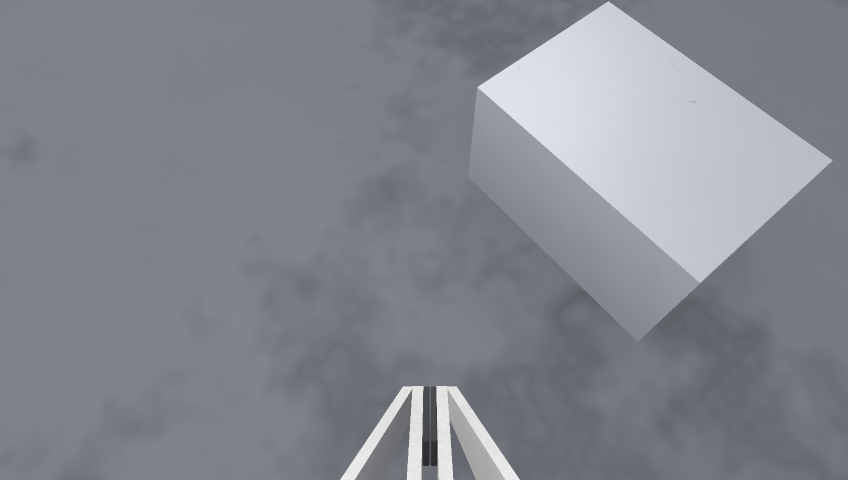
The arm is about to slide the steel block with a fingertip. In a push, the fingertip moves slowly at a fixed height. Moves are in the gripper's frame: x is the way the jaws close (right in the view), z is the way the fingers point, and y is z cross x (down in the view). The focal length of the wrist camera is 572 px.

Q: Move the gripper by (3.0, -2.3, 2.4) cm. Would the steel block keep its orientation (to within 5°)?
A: Yes
